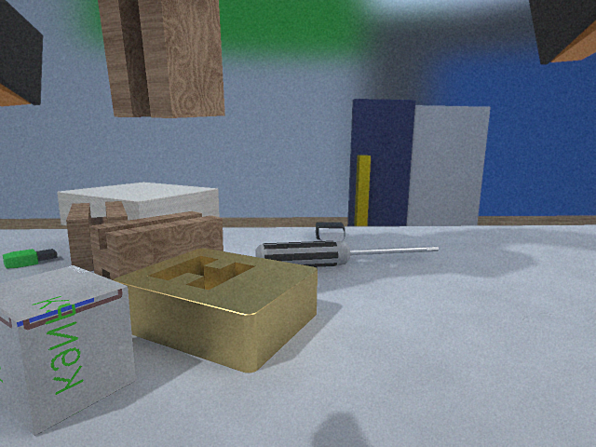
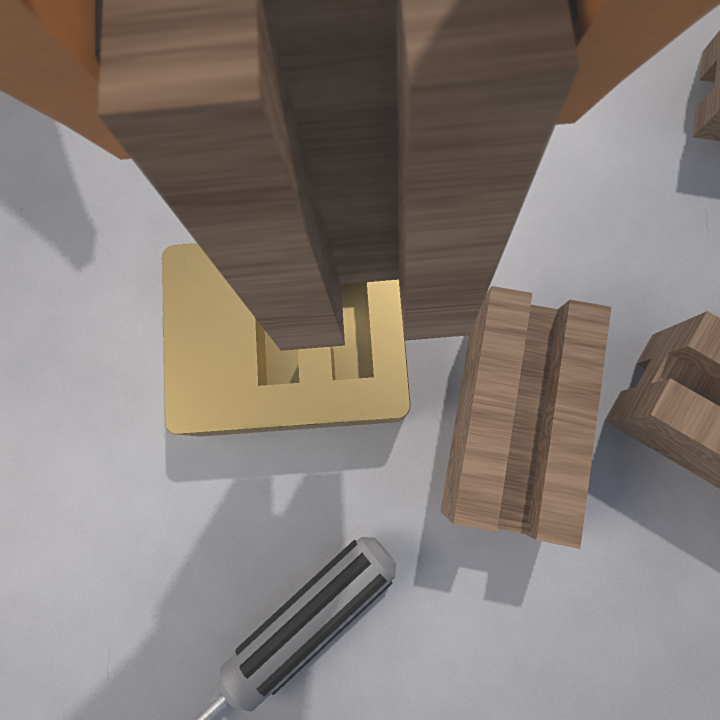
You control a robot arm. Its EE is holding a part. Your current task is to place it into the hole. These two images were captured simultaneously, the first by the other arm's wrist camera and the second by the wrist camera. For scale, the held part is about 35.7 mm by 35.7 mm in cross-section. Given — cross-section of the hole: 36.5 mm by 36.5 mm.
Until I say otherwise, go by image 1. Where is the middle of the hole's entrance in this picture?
(203, 270)
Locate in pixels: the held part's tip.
(171, 116)
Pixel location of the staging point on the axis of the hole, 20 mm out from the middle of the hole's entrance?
(202, 230)
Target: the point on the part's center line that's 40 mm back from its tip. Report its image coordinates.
(162, 23)
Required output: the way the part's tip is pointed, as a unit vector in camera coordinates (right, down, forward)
[0.00, 0.95, 0.30]
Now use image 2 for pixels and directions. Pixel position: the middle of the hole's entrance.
(312, 324)
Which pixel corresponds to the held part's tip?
(367, 255)
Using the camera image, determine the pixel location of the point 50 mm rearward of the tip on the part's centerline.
(344, 78)
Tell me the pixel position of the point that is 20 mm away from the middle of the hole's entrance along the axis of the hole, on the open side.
(305, 310)
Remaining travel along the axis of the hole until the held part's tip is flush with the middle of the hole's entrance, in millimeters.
73.4 mm
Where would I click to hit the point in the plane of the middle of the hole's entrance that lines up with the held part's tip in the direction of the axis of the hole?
(371, 330)
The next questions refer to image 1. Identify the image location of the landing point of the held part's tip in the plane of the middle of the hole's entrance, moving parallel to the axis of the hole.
(180, 263)
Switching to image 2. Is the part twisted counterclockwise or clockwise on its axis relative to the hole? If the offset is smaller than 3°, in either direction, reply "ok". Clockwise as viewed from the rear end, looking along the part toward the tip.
ok
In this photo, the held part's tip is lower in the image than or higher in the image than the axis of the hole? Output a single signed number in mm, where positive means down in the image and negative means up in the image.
2.0
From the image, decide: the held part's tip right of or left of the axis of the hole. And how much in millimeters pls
Right, 18.8 mm
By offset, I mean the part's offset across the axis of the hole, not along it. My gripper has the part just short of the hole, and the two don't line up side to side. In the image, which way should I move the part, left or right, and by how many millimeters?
Left, 18.8 mm
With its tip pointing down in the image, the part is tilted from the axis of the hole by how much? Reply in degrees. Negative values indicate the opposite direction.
5
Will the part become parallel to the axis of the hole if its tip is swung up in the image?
Yes
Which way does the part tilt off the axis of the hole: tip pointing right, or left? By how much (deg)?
Right, 2°
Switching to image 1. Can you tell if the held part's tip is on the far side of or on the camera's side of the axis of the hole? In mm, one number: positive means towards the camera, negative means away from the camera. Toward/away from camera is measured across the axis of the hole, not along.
-15.2
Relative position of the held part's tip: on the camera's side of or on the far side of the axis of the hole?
Far side
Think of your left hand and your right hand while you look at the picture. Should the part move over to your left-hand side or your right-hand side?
It should move over to the right-hand side.
